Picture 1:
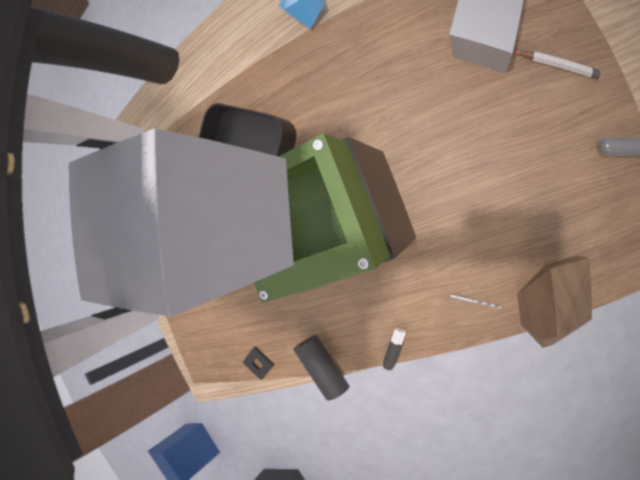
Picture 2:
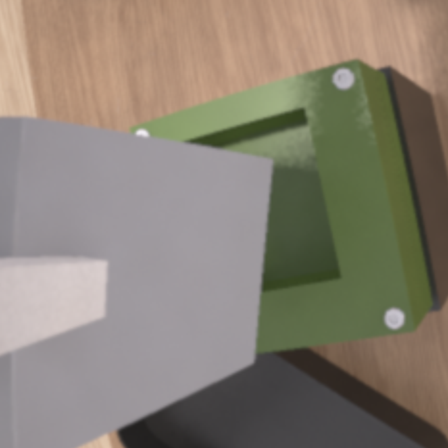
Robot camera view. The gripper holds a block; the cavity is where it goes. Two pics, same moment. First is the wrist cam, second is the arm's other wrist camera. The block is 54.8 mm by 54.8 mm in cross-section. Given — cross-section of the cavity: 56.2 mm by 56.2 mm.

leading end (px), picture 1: (244,215)
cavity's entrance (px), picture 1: (292,214)
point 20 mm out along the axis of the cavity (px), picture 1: (275,217)
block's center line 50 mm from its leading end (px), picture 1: (181,220)
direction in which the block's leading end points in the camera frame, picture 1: [0.34, -0.09, 0.94]
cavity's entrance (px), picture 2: (244,210)
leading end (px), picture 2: (176,250)
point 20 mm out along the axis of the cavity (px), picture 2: (217,215)
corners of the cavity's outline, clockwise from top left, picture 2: (157,149), (304,106), (341,278), (192,304)
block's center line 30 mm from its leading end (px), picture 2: (111,256)
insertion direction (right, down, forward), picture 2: [0.31, -0.18, 0.93]
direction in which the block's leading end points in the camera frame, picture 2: [0.34, -0.09, 0.94]
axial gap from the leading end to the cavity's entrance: 38.2 mm
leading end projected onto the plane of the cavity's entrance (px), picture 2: (234,234)
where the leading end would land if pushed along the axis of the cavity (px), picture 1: (280,210)
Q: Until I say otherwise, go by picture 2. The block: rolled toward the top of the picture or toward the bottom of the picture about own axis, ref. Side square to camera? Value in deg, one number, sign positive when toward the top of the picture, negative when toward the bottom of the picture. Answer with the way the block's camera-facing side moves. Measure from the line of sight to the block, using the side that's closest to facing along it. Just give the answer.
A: -12
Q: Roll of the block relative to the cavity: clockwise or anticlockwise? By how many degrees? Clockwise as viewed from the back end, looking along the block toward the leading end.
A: clockwise, 17 degrees
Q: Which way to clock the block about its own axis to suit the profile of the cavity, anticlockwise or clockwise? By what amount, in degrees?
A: anticlockwise, 17 degrees
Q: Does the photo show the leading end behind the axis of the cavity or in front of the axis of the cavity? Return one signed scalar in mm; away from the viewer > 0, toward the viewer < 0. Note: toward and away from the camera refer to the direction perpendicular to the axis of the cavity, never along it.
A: 5.8
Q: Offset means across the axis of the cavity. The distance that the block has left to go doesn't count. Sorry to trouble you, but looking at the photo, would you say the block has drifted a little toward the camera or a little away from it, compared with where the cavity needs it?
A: away
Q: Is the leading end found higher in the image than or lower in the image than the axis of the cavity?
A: lower
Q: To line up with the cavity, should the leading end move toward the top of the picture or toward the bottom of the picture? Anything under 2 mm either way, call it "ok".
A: up
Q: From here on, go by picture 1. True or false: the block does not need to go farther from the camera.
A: True
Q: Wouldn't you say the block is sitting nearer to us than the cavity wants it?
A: No
